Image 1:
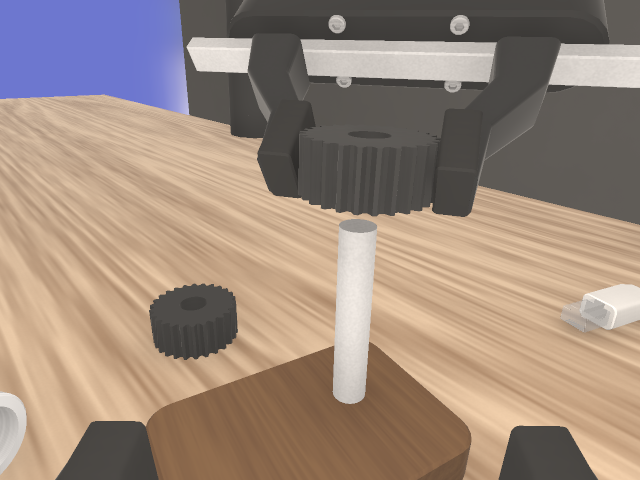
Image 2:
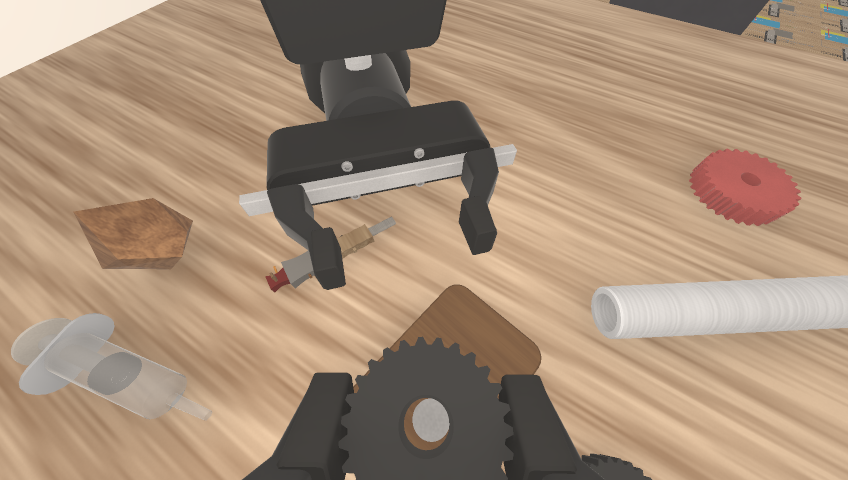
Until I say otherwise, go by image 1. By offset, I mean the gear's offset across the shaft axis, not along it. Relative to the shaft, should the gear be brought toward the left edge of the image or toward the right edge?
It should be brought toward the left edge.
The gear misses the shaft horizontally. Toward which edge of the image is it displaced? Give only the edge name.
right
